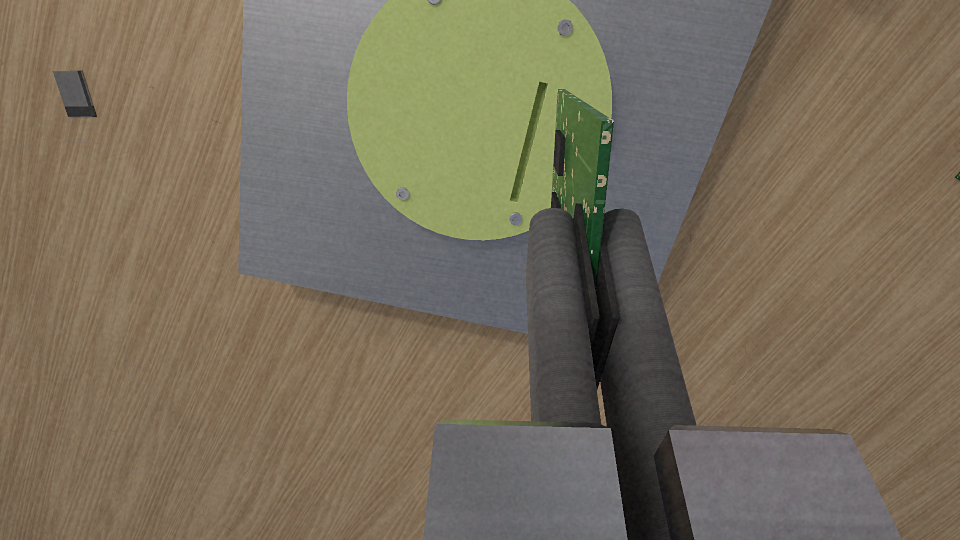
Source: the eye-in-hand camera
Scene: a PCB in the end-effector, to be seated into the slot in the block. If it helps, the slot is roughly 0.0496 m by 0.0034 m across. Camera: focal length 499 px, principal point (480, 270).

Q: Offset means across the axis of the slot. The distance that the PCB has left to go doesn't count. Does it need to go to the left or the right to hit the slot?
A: left
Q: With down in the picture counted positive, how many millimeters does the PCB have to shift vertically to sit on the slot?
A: 4.2 mm
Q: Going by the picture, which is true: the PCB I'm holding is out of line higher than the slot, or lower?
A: higher
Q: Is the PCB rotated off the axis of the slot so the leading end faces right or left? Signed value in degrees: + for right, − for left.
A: 0.0
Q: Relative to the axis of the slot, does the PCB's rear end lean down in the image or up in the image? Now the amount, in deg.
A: 0.0 degrees
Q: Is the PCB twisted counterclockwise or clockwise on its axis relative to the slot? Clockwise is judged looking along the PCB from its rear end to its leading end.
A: counterclockwise
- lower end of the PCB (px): (554, 189)
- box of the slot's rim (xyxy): [509, 81, 548, 202]
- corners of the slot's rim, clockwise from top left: (539, 81), (548, 83), (517, 202), (509, 200)
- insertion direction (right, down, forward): [0.04, -0.41, 0.91]
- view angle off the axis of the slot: 10.4 degrees
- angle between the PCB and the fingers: 23.2 degrees
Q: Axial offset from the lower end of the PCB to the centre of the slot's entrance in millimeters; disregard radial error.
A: Can't tell exactly when looking along the axis: probably 71 to 93 mm. A side view would help.
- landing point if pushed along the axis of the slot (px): (534, 134)
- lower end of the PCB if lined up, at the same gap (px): (544, 205)
